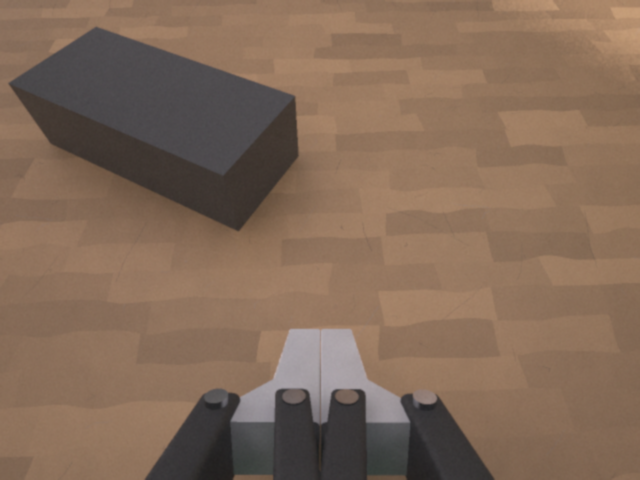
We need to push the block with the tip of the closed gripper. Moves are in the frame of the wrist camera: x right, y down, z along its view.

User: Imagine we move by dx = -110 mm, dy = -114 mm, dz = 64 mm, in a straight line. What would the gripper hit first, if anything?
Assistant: The block
